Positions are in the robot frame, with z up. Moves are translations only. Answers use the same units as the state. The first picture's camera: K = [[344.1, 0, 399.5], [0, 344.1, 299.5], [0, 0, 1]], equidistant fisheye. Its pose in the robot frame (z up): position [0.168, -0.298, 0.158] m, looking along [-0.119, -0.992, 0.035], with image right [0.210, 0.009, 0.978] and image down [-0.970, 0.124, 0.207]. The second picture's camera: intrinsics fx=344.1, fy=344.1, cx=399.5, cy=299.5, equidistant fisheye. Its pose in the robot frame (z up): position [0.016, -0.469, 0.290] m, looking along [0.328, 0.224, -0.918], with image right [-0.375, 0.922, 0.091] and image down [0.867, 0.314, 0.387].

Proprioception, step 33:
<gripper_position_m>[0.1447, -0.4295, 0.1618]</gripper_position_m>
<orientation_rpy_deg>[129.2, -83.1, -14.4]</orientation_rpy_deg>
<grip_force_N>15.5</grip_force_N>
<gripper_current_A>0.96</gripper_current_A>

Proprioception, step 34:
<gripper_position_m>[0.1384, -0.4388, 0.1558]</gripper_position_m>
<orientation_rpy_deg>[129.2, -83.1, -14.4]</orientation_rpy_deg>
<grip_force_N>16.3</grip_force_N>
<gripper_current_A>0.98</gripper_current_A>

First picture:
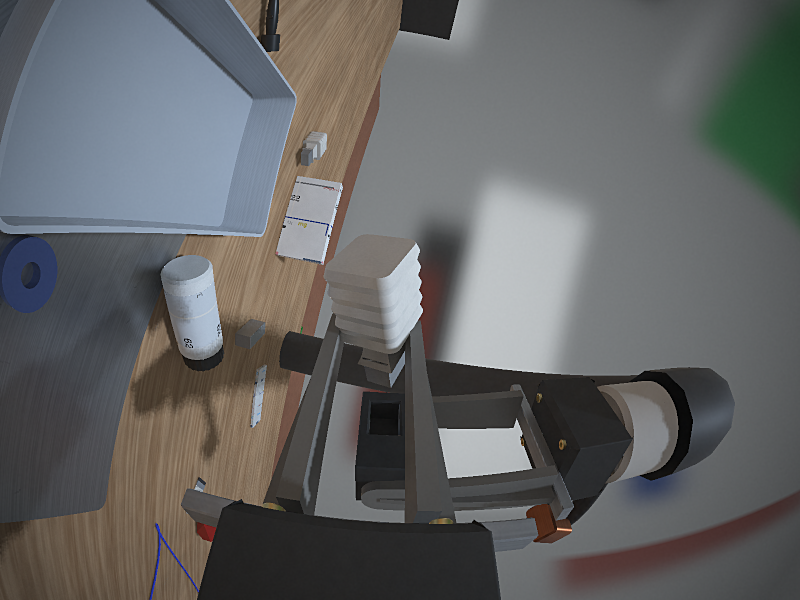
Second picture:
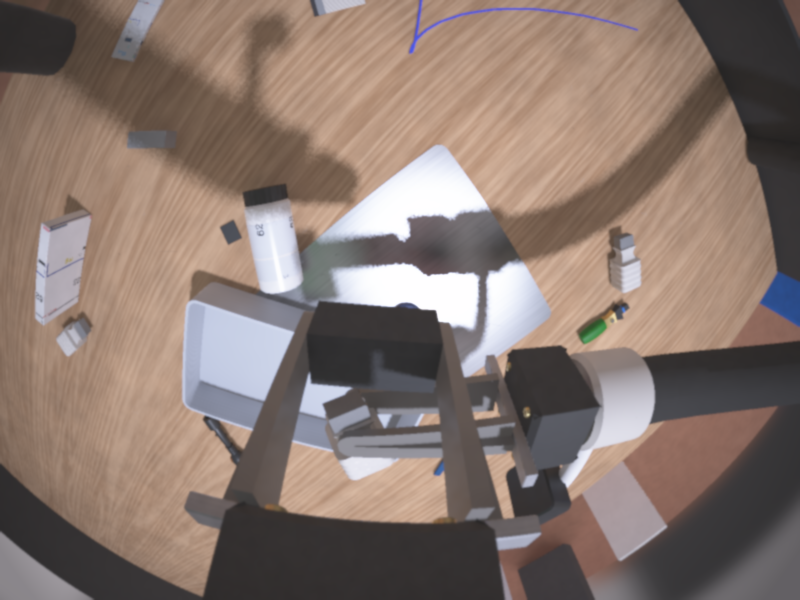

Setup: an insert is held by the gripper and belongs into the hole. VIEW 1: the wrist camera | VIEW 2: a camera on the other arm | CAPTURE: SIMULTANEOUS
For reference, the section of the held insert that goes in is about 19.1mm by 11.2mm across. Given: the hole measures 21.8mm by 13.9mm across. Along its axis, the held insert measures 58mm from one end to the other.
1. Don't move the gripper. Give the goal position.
[0.1384, -0.4388, 0.1558]

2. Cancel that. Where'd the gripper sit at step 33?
[0.1447, -0.4295, 0.1618]

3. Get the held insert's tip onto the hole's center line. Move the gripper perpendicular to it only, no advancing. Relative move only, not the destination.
[-0.0020, 0.0064, 0.0001]
